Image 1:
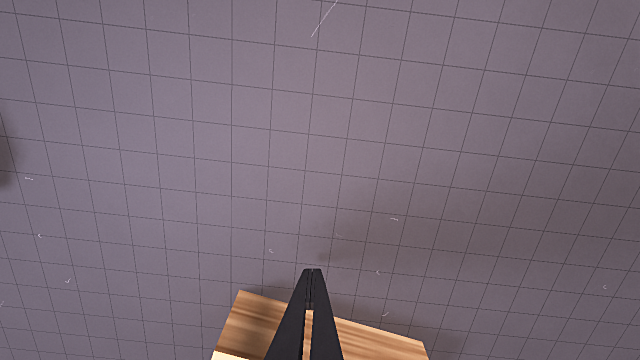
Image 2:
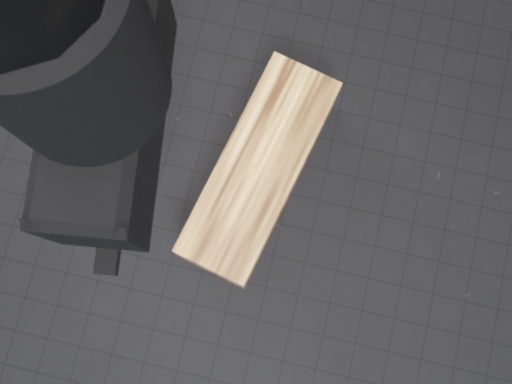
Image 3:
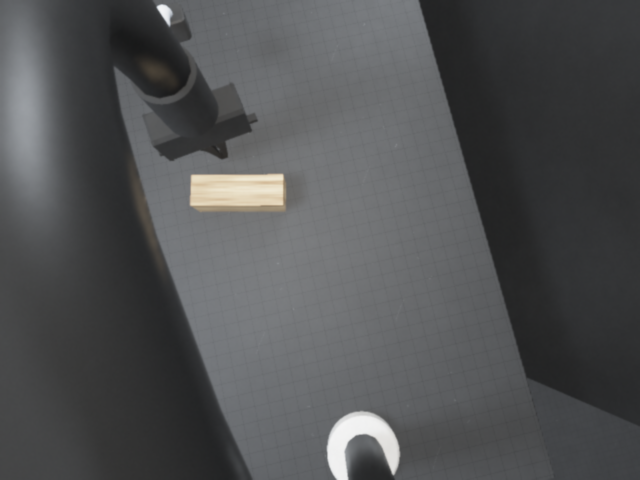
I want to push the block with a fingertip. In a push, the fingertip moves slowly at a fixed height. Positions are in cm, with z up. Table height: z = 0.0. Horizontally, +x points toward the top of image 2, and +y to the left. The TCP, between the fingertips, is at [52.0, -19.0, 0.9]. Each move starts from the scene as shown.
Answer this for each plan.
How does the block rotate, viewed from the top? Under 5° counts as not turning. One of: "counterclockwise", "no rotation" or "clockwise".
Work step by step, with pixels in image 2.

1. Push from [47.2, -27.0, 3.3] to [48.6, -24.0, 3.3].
Center of mass: [259, 172]
Path: [296, 255] to [238, 227]
Looking along the push, its line passes 3.3 cm left of the center of mass.
Pushing on the left turns it clockwise.
Answer: clockwise

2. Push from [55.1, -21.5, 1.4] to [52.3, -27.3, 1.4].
Center of mass: [259, 172]
Path: [197, 118] to [297, 166]
Looking along the push, its line passes 1.4 cm left of the center of mass.
Pushing on the left turns it clockwise.
Answer: clockwise

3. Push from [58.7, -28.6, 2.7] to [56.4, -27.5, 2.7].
Center of mass: [259, 172]
Path: [322, 51] to [302, 90]
Looking along the push, its line passes 0.2 cm left of the center of mass.
That leaves almost no lever to turn it.
Answer: no rotation

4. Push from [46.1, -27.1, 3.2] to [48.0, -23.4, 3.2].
Center of mass: [259, 172]
Path: [299, 275] to [227, 239]
Looking along the push, its line passes 4.2 cm left of the center of mass.
Pushing on the left turns it clockwise.
Answer: clockwise

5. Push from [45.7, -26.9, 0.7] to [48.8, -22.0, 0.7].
Center of mass: [259, 172]
Path: [291, 284] to [205, 229]
Looking along the push, its line passes 4.2 cm left of the center of mass.
Pushing on the left turns it clockwise.
Answer: clockwise
